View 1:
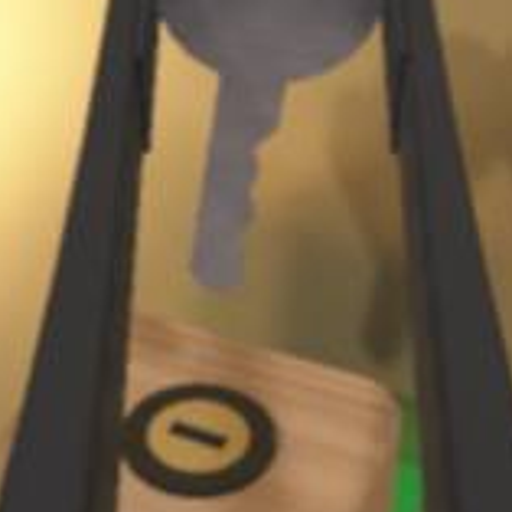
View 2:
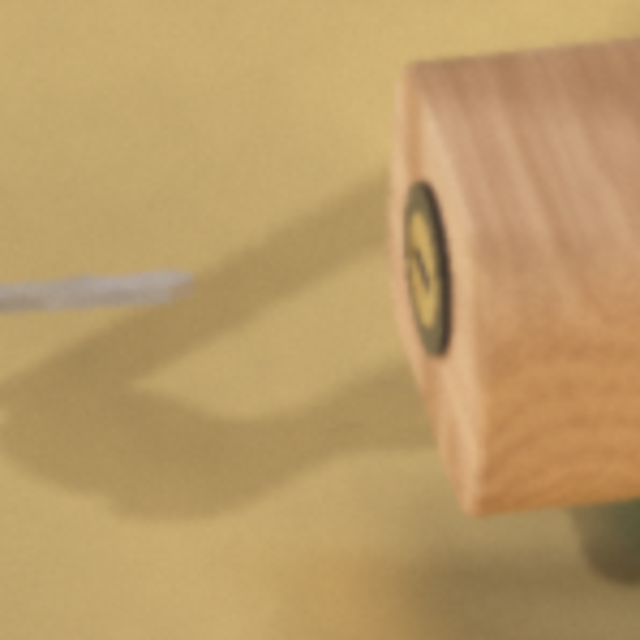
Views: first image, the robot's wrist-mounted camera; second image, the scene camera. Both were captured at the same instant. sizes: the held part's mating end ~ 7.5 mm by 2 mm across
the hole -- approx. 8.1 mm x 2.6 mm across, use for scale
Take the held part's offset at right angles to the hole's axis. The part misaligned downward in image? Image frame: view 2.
No
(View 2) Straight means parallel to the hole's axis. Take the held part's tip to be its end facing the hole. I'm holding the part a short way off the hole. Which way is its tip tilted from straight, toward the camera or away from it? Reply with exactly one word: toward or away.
toward
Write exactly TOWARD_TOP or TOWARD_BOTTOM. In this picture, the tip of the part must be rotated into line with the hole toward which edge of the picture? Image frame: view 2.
TOWARD_TOP
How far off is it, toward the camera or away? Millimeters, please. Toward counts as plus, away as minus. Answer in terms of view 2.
-2.1 mm
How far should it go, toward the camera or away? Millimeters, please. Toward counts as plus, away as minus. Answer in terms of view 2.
+2.1 mm
